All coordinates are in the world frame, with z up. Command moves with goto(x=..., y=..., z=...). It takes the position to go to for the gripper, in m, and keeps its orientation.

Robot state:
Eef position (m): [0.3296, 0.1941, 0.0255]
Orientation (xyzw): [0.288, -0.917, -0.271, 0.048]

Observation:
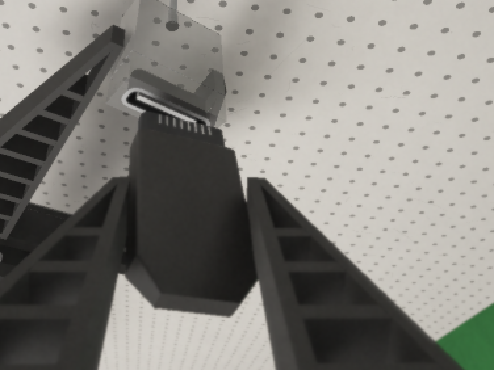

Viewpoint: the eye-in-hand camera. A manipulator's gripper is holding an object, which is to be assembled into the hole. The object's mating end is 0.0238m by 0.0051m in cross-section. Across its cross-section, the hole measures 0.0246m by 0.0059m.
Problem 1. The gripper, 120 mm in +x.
goto(x=0.4496, y=0.1941, z=0.0255)
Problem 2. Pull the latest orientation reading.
[0.288, -0.917, -0.271, 0.048]
